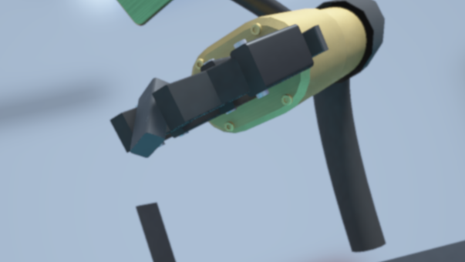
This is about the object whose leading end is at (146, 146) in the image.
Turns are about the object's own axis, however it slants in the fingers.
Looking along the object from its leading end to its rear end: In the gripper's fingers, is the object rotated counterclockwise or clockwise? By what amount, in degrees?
Counterclockwise, 17 degrees
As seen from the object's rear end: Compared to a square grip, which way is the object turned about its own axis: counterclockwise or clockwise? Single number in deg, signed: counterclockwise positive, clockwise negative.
-17
